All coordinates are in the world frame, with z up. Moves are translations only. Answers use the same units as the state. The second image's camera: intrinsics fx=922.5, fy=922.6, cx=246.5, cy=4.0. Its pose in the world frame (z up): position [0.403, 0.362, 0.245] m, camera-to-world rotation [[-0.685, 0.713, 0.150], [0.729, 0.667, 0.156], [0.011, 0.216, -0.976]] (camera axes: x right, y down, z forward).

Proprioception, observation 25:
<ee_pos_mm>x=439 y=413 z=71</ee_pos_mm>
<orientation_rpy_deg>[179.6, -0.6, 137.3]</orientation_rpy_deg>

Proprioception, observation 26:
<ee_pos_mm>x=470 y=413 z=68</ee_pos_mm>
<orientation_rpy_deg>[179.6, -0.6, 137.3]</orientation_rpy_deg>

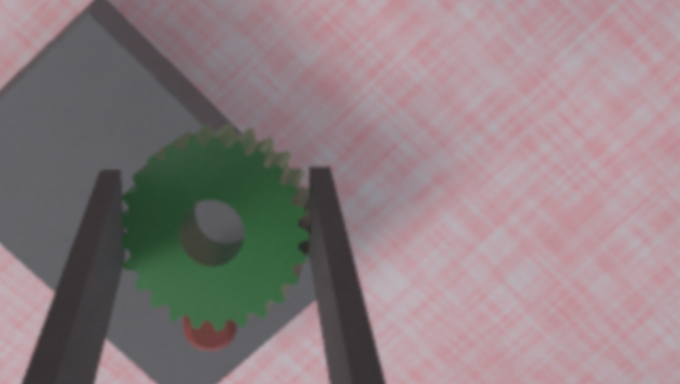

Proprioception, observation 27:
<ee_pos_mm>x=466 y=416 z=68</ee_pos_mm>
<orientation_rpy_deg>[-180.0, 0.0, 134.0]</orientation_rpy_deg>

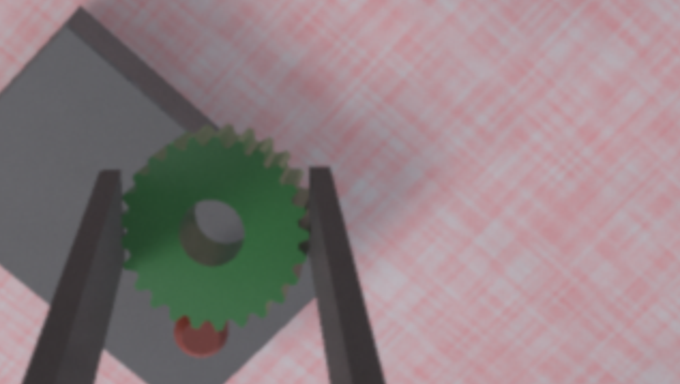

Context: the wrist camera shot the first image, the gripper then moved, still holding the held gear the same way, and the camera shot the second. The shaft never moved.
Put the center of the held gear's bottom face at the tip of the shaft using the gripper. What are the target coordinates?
x=495 y=435 z=61
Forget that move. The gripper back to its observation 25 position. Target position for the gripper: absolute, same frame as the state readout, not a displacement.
x=439 y=413 z=71
